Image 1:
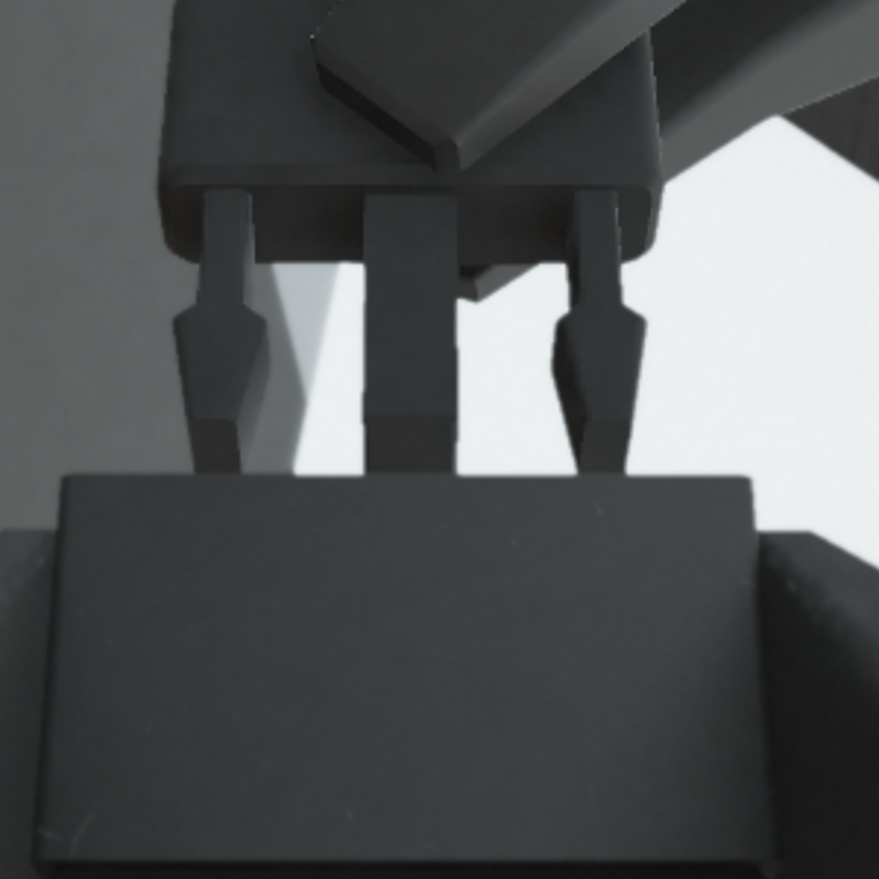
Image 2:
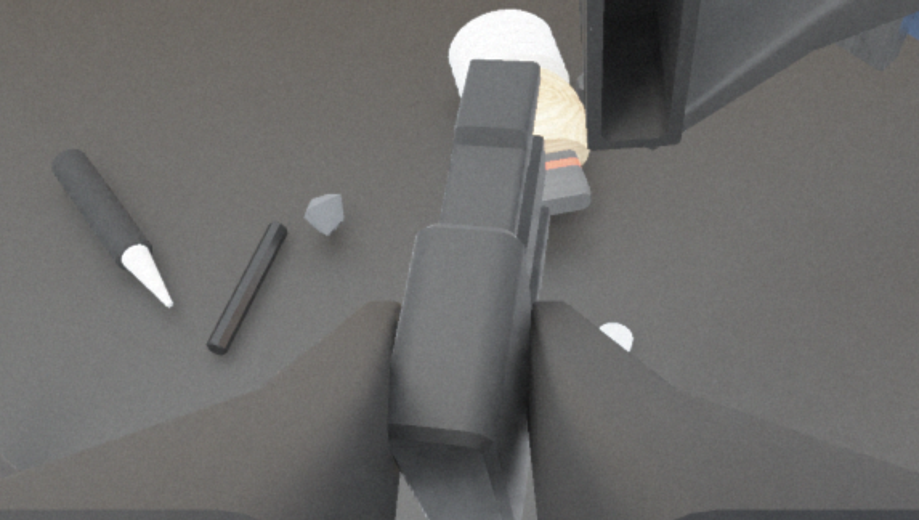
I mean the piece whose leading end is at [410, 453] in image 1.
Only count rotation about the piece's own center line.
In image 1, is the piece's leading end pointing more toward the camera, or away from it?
toward
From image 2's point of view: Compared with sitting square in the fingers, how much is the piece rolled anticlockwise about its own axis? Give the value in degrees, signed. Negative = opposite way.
6
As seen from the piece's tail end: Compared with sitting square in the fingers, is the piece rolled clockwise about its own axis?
no
